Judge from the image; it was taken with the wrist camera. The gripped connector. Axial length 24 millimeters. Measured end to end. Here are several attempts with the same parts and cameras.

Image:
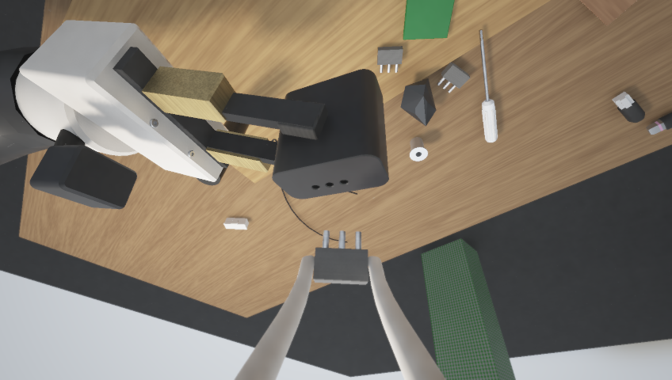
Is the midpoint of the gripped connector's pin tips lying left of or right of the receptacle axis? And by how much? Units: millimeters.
right, 7.2 mm
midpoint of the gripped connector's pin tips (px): (342, 231)
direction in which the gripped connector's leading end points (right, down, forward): [0.04, -0.89, 0.45]

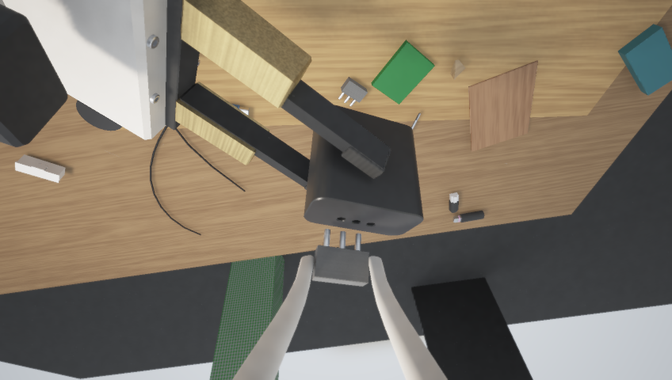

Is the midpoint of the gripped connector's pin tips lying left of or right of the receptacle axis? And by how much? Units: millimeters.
left, 6.5 mm
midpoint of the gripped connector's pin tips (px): (343, 232)
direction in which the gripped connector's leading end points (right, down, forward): [0.07, -0.87, 0.48]

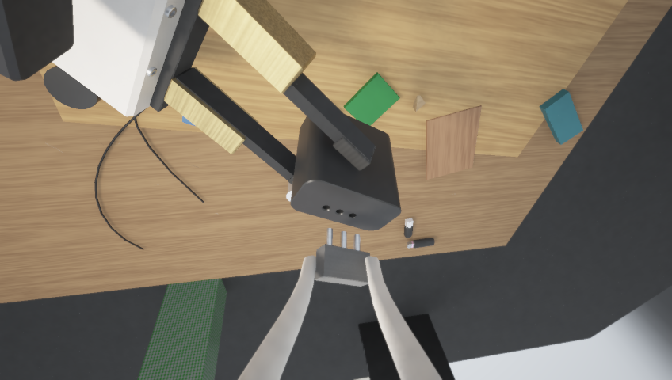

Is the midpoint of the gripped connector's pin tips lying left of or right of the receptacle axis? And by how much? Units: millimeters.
right, 1.9 mm
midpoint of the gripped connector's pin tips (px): (343, 232)
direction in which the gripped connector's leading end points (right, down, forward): [0.02, -0.86, 0.51]

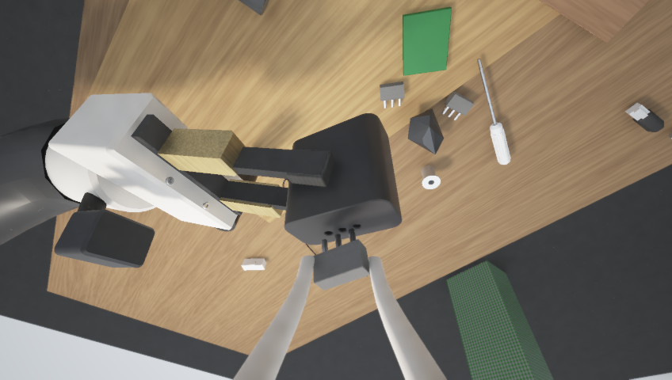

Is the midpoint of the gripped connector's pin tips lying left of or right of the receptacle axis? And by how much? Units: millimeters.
left, 2.5 mm
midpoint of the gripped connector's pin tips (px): (337, 235)
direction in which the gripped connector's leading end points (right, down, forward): [-0.08, -0.70, 0.71]

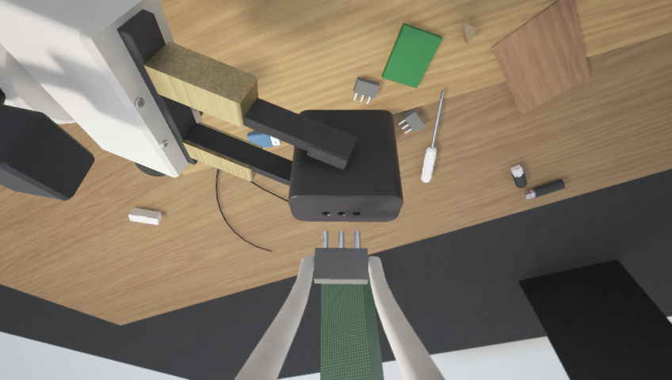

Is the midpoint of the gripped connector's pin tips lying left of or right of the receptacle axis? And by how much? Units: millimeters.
0.0 mm
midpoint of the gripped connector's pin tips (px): (341, 232)
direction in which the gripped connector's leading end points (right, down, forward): [0.02, -0.86, 0.51]
